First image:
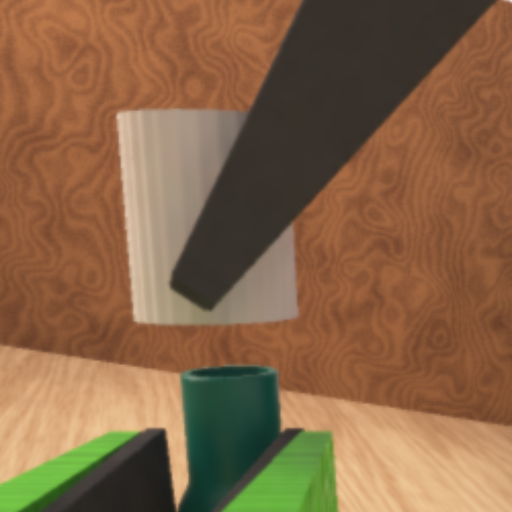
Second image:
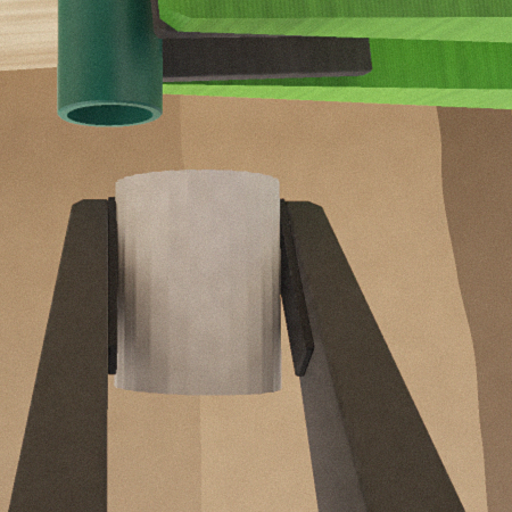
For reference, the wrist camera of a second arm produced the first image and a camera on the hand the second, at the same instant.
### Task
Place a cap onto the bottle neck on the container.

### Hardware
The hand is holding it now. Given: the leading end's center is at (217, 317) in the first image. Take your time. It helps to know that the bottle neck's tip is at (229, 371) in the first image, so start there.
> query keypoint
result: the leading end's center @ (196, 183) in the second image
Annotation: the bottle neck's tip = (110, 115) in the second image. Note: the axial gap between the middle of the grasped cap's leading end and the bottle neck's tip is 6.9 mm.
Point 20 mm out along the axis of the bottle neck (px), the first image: (216, 191)
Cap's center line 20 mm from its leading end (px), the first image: (204, 119)
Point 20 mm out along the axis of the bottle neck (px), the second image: (110, 313)
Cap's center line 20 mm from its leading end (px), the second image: (196, 383)
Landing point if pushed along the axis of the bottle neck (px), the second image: (195, 116)
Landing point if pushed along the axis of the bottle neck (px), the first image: (222, 383)
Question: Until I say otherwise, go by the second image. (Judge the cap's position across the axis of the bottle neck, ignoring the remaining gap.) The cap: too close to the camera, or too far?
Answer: Too far
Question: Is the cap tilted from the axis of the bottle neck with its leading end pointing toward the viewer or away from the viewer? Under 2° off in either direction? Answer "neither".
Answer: neither
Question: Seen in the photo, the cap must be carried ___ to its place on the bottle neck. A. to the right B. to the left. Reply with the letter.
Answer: B
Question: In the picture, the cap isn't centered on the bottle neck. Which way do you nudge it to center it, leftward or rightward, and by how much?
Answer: Leftward, 8.7 mm
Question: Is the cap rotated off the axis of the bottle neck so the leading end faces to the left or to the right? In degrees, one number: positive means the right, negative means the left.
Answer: 0.7
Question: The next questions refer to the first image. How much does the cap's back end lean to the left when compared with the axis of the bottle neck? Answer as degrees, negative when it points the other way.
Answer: -0.3
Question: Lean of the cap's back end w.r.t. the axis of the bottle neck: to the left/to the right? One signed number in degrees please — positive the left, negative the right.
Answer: -0.3
